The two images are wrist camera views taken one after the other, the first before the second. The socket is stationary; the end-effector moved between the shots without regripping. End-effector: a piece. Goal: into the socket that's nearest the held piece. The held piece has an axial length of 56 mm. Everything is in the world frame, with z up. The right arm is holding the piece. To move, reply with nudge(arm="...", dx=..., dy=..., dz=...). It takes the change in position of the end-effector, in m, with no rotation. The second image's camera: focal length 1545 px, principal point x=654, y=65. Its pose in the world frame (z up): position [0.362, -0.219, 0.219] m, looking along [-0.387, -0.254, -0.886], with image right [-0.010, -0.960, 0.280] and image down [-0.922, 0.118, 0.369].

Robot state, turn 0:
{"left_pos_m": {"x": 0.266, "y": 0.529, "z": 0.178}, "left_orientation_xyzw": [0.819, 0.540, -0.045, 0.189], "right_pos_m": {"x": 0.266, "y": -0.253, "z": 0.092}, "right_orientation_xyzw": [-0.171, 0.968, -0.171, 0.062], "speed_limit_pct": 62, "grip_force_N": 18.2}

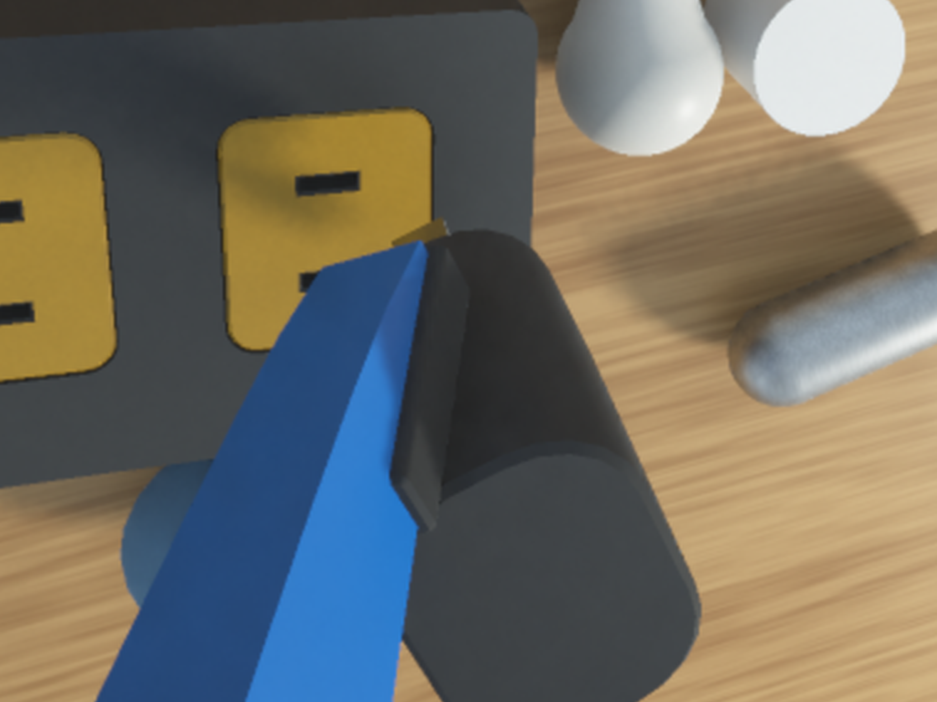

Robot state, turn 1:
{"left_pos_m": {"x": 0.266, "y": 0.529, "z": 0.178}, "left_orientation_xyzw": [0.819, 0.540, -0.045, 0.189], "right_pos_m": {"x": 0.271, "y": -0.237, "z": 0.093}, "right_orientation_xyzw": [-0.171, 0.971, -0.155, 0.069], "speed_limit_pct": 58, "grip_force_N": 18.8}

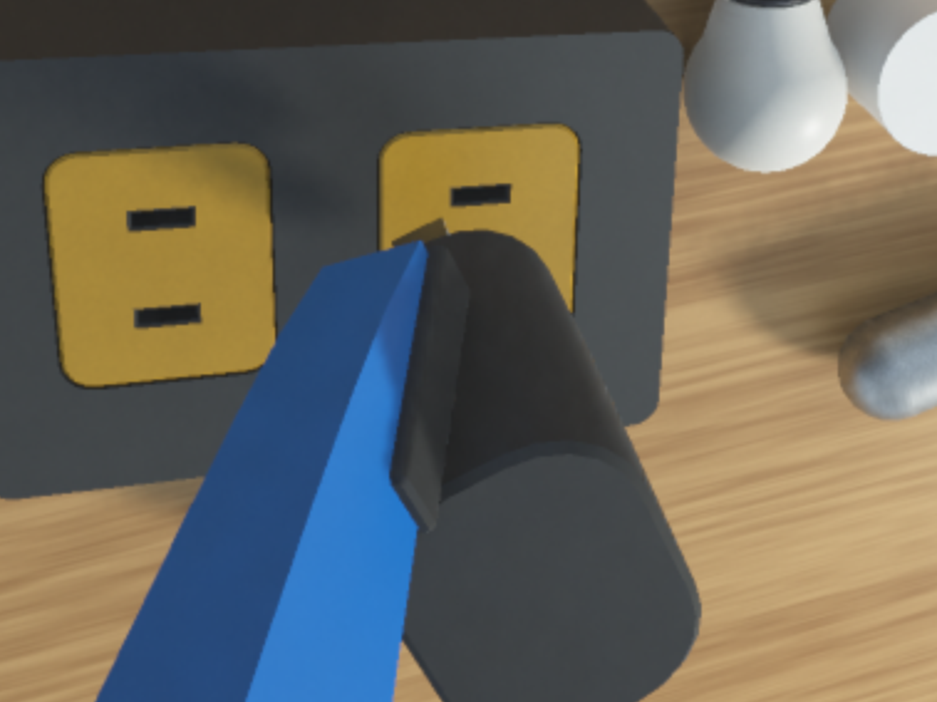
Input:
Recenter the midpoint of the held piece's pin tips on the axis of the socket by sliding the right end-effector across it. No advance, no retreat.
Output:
nudge(arm="right", dx=-0.001, dy=-0.006, dz=0.000)
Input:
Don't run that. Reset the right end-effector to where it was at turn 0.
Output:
nudge(arm="right", dx=-0.005, dy=-0.016, dz=-0.001)
